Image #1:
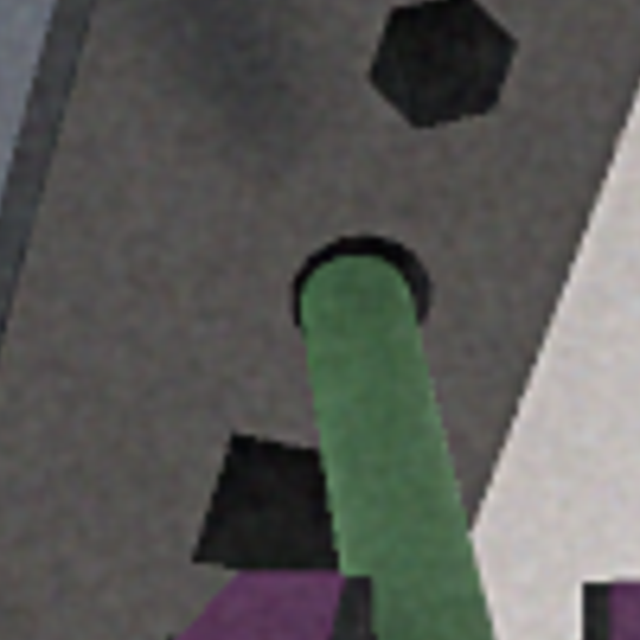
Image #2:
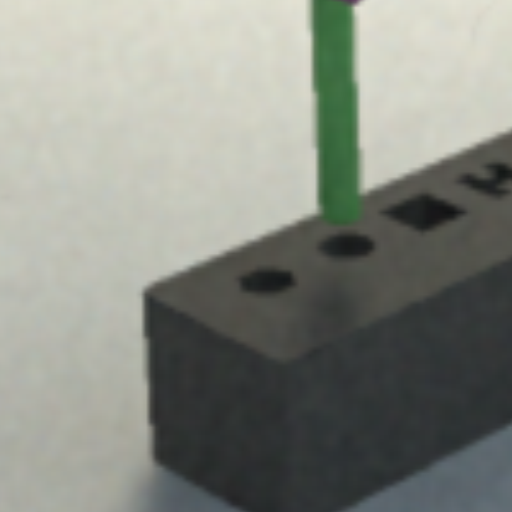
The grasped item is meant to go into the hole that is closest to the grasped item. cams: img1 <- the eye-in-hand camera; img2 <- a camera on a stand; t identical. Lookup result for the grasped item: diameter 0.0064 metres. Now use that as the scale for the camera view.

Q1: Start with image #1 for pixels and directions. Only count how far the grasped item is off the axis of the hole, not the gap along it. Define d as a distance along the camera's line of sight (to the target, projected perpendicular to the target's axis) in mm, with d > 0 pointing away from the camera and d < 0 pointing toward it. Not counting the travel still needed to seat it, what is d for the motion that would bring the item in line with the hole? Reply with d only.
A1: 3
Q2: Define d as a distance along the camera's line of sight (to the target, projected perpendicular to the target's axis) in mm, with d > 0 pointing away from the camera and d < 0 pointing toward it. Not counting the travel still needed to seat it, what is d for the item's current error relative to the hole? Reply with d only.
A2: -3
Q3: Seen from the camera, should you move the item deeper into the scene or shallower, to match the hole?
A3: Deeper
